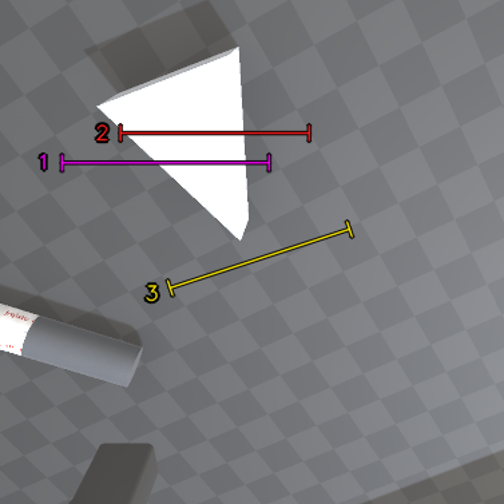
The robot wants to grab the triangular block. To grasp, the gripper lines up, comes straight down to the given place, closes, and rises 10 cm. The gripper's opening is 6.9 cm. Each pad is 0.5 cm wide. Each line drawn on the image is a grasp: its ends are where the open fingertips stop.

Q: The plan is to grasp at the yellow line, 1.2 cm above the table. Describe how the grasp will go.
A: The fingers miss it, and close on air.
